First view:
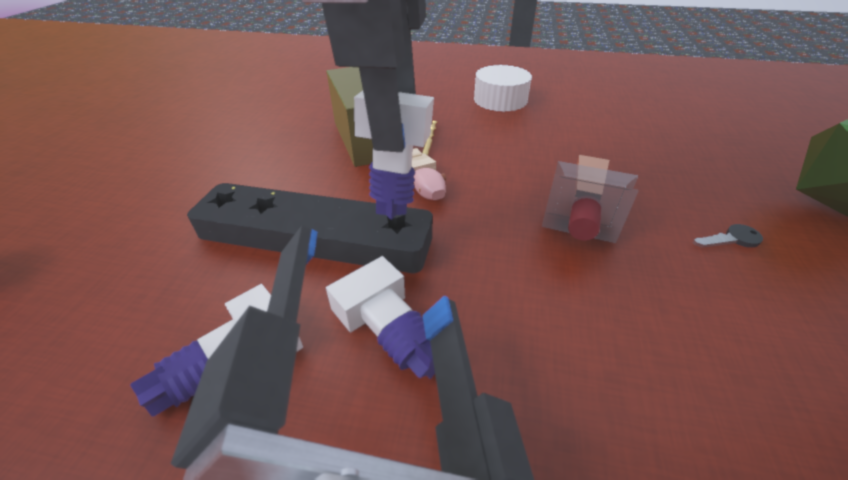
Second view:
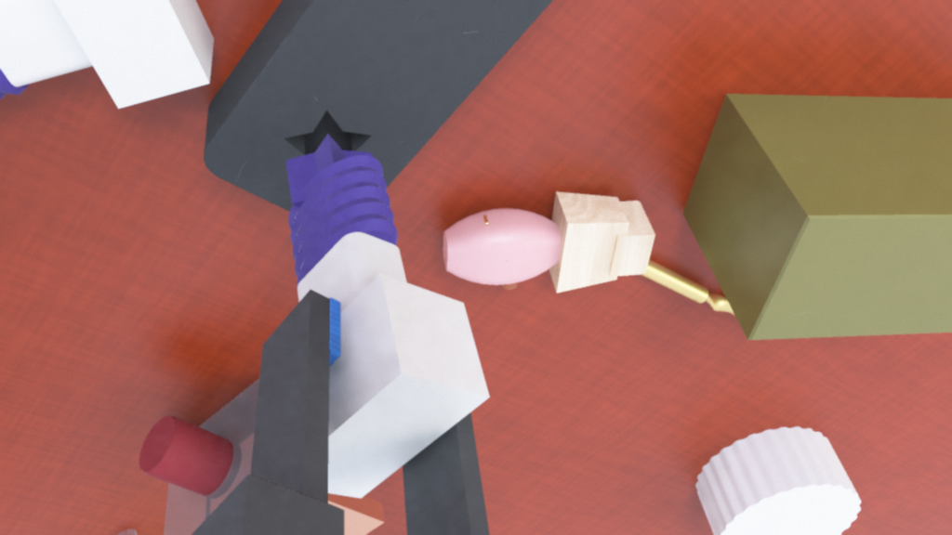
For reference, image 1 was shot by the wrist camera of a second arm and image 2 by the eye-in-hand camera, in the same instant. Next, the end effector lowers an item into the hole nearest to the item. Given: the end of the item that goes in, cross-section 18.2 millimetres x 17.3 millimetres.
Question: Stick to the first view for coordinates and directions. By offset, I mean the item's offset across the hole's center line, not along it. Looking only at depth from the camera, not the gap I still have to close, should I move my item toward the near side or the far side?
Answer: Toward the far side.
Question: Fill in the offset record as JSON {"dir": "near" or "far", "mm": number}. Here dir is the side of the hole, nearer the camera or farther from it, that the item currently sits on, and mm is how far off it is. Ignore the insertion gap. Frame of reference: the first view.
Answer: {"dir": "near", "mm": 1.2}
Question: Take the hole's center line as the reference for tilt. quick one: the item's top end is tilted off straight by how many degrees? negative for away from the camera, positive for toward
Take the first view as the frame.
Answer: -6°
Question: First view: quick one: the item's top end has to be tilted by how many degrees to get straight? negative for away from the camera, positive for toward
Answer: +6°
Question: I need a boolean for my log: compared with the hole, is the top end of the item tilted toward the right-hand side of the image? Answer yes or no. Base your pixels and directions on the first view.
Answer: yes
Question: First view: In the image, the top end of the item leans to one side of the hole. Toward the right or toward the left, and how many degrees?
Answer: Toward the right, 6°
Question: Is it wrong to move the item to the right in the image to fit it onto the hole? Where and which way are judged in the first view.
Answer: No
